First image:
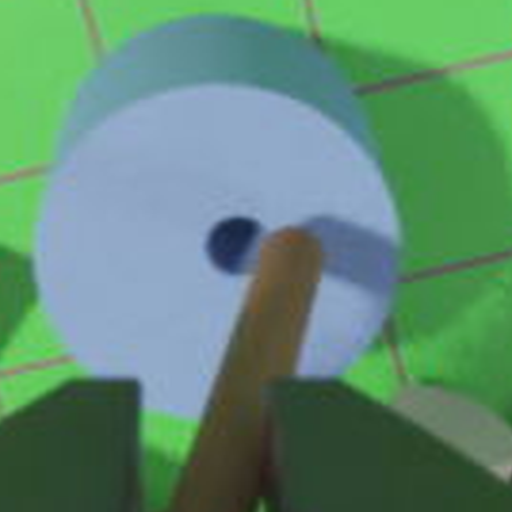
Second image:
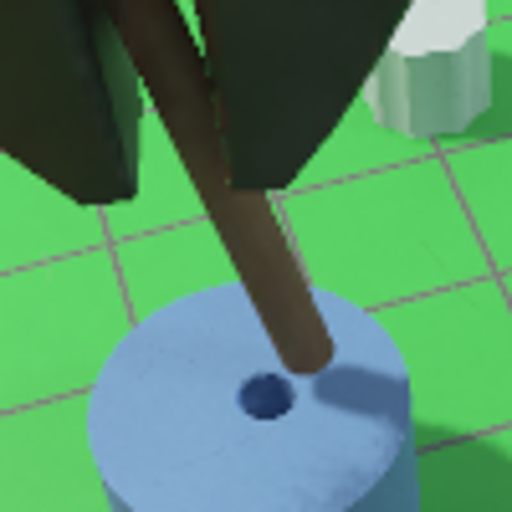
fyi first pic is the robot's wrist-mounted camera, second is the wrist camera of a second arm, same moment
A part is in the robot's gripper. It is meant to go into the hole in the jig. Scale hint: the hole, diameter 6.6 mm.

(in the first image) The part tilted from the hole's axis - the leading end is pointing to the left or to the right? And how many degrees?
11° right
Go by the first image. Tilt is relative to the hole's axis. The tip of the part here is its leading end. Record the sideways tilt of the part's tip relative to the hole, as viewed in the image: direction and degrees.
Right, 11°
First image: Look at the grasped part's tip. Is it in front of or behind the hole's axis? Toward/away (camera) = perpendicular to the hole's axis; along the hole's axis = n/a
In front
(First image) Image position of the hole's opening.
(239, 247)
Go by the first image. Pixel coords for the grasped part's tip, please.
(293, 255)
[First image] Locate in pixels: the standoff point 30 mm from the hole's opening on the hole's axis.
(248, 402)
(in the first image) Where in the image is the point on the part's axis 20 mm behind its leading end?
(262, 354)
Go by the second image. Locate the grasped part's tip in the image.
(308, 353)
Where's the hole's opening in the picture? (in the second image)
(267, 395)
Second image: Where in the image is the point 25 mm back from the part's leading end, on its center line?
(239, 210)
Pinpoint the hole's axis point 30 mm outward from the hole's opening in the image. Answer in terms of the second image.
(235, 219)
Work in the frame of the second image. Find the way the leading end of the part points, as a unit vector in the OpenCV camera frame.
[0.25, 0.57, 0.78]
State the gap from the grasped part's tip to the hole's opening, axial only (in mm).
5.1
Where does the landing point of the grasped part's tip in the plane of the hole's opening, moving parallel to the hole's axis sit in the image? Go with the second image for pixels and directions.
(312, 381)
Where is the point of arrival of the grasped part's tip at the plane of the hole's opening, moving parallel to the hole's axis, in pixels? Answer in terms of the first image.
(290, 233)
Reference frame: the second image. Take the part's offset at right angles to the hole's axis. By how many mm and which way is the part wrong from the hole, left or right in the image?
5.4 mm right
